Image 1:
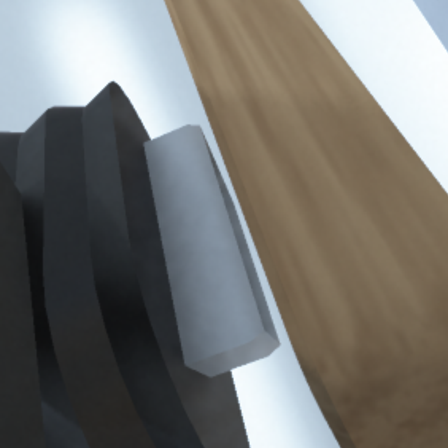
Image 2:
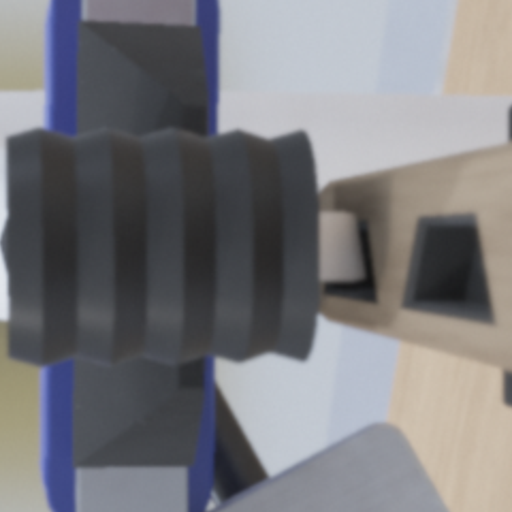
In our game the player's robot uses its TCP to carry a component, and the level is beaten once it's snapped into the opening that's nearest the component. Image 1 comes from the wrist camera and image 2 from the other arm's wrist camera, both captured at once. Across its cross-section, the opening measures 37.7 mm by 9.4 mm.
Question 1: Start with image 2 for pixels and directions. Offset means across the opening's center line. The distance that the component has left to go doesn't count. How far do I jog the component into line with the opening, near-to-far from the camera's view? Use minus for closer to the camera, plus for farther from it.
+3.1 mm
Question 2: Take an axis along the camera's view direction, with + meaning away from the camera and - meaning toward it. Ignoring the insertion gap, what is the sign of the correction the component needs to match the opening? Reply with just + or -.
+
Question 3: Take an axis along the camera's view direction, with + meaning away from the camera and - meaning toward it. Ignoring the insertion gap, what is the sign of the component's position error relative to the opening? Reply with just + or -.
-
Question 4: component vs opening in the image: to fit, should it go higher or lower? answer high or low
low
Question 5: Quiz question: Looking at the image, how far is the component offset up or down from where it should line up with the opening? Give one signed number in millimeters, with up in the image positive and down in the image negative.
+2.1 mm
